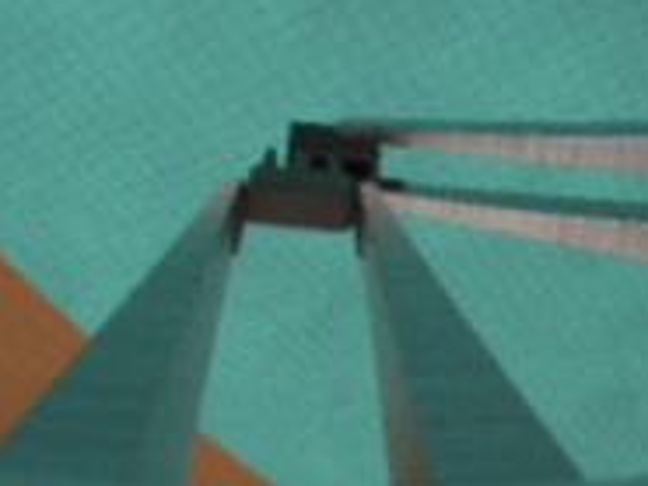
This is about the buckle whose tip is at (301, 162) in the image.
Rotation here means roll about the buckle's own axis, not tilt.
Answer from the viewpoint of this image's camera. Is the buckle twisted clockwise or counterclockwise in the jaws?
clockwise
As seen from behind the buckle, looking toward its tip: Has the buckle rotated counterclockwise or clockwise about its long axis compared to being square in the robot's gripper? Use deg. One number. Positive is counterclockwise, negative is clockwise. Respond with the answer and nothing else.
-5
